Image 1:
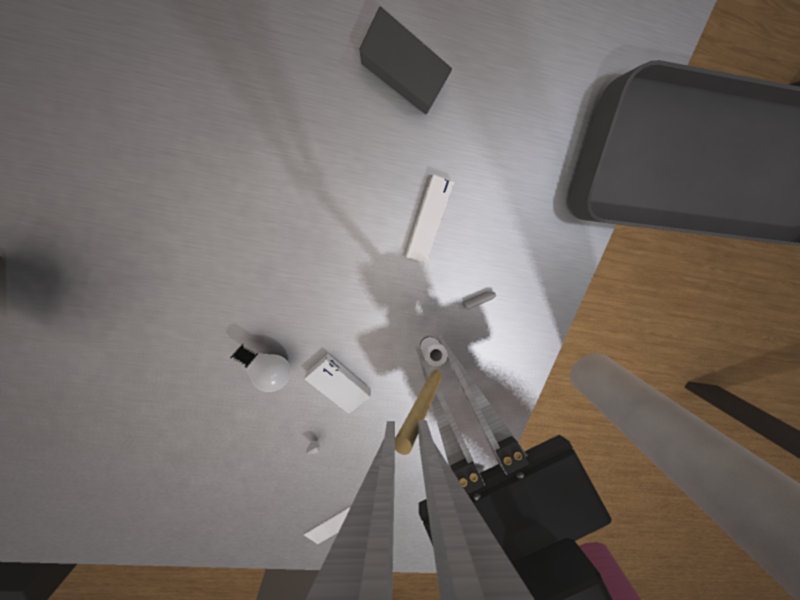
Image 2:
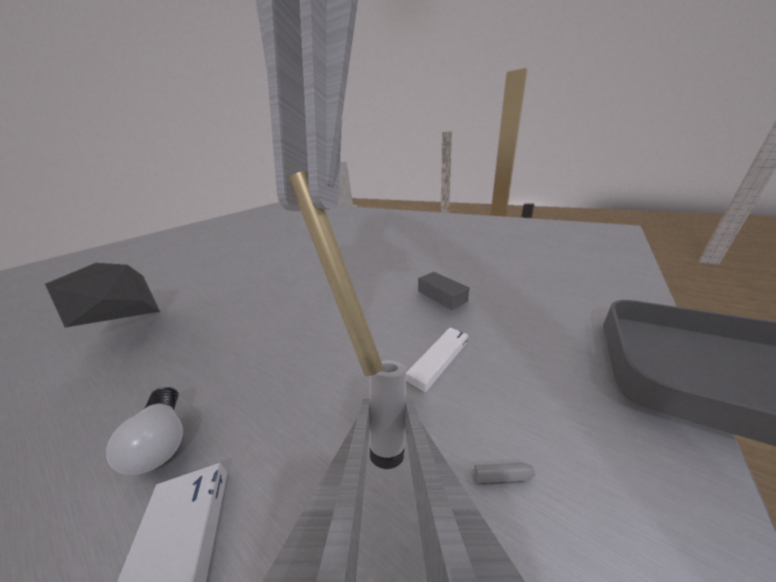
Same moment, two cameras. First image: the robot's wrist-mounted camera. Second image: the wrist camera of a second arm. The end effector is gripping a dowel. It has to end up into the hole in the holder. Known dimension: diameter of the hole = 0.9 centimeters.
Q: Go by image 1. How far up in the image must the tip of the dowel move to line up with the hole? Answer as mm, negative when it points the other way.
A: 13.3
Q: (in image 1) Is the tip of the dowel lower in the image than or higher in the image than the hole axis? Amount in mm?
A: 13.3 mm lower
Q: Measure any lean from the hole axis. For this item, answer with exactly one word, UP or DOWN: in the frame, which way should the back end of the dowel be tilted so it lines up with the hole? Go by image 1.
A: UP
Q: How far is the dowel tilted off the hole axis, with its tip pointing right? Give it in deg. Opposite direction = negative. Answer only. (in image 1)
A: 18
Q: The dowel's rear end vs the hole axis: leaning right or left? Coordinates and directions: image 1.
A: left
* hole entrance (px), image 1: (436, 355)
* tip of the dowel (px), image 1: (436, 375)
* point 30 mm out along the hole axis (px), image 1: (442, 364)
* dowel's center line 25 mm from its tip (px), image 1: (428, 390)
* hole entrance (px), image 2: (388, 367)
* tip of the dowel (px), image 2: (373, 370)
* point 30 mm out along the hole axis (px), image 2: (388, 302)
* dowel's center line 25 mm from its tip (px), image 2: (352, 313)
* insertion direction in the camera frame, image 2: [-0.01, 0.99, 0.15]
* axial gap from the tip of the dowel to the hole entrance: 4.4 mm
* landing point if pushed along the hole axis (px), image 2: (373, 380)
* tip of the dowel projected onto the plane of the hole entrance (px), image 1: (435, 373)
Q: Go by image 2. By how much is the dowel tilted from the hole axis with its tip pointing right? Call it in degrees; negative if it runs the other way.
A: 20
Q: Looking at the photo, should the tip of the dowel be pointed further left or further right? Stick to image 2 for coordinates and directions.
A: It should be pointed further left.
